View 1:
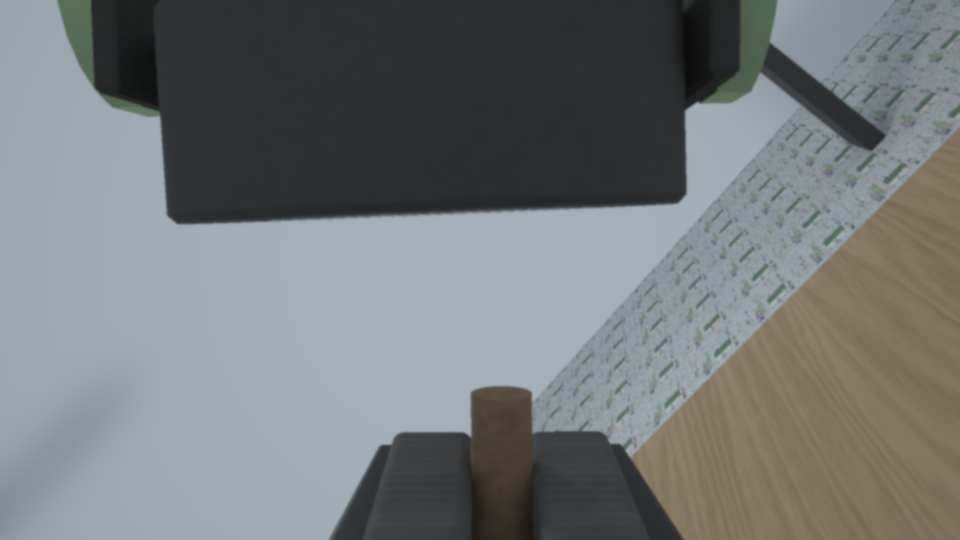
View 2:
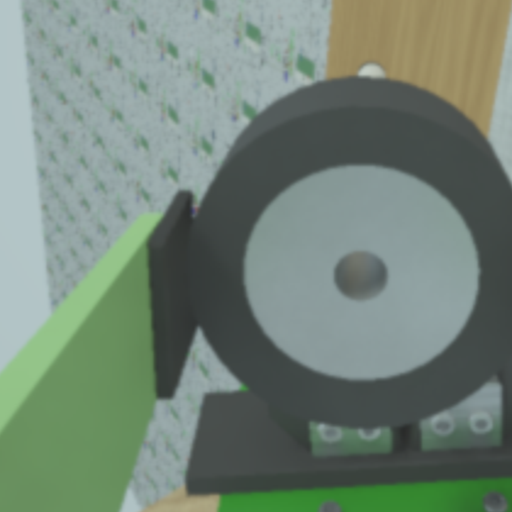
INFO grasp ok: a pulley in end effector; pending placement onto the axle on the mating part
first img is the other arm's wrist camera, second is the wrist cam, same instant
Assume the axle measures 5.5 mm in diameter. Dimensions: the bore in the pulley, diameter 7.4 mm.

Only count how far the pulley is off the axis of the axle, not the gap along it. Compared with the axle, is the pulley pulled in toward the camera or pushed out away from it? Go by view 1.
Pushed out
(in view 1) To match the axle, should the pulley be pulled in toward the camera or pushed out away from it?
Pulled in
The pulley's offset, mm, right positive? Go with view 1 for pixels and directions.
-6.2 mm
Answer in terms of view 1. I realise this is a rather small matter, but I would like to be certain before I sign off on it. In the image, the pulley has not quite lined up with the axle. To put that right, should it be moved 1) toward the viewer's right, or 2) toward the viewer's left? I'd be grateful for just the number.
1
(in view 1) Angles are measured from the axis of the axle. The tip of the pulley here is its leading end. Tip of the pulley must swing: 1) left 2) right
1
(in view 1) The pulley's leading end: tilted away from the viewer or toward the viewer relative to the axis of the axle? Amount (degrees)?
0 deg
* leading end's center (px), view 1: [432, 214]
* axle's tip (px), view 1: [501, 392]
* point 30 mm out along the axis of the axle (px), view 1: [498, 53]
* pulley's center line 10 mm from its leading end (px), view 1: [427, 110]
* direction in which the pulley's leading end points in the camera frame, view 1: [0.04, 1.00, 0.06]
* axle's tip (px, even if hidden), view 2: [395, 210]
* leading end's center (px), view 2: [361, 219]
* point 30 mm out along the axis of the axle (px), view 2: [412, 300]
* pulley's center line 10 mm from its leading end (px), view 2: [361, 250]
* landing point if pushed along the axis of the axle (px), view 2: [358, 181]
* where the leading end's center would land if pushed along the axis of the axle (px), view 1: [434, 378]
